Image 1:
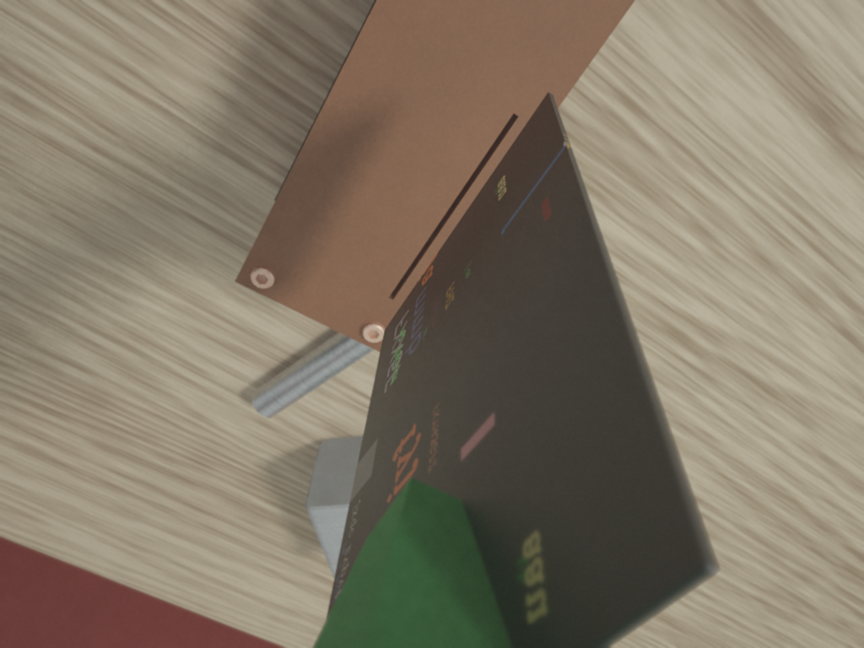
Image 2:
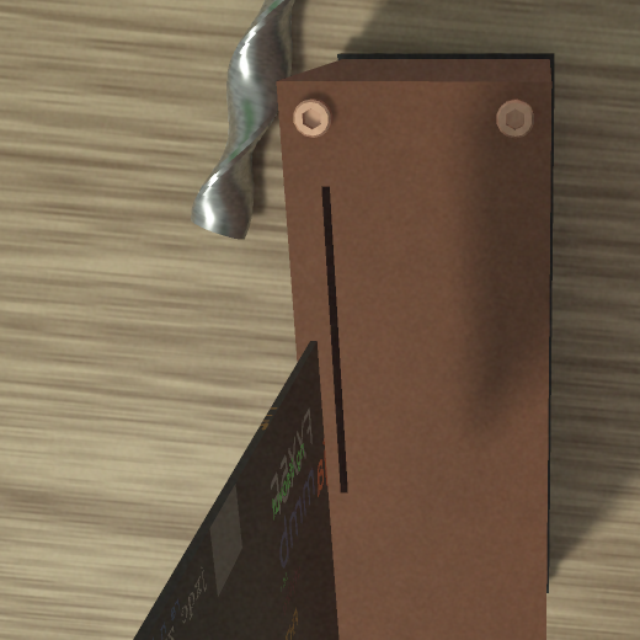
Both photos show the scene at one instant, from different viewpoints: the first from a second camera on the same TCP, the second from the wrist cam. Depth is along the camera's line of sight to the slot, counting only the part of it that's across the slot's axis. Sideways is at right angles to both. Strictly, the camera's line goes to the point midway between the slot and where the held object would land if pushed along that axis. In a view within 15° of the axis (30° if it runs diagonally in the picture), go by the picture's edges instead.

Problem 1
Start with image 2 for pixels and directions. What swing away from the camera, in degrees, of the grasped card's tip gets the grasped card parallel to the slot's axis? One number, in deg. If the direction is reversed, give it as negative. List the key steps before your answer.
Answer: If it were straight, the grasped card would be seen about 34° from end-on
It's seen about 34° from end-on
Its tail end leans 34 - 34 = 0°
=> 0

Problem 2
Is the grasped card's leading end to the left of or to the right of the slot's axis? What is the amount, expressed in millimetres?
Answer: Right, 10.6 mm

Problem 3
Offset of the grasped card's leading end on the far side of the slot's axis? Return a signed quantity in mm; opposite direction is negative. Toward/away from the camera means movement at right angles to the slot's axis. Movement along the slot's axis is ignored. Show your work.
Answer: Image 2: tip at [327, 526], slot at [335, 347]
Image 1: tip at [458, 225], slot at [447, 215]
Let g be the gap along the axis, d the offset away from image 2's camera, and s the offset to the right in image 2
s ≈ 10.6 mm
In image 2 it looks 21.5 mm out along the axis: 0.42 g + 0.91 d - 0.07 s = 21.5
In image 1 it looks 1.8 mm out along the axis: 0.43 g - 0.49 d - 0.76 s = 1.8
Solving: g = 33.3 mm, d = 9.1 mm
=> 9.1

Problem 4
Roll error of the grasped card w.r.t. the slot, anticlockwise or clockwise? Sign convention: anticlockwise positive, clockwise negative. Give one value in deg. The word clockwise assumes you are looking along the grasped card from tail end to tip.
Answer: 0
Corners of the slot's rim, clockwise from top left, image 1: [510, 117], [516, 120], [394, 297], [390, 294]
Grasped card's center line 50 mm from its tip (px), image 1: [449, 416]
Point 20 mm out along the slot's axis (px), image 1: [446, 257]
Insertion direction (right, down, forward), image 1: [0.03, -0.57, 0.82]
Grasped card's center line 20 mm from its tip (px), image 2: [294, 620]
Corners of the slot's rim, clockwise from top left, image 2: [321, 193], [330, 193], [347, 488], [340, 487]
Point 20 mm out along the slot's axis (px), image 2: [306, 397]
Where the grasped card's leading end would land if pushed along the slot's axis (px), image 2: [370, 419]
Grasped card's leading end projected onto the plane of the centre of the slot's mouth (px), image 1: [458, 157]

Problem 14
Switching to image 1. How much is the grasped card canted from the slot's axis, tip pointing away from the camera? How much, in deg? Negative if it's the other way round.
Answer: 1

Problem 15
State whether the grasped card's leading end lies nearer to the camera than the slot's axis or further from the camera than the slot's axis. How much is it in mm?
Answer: Nearer, 13.9 mm
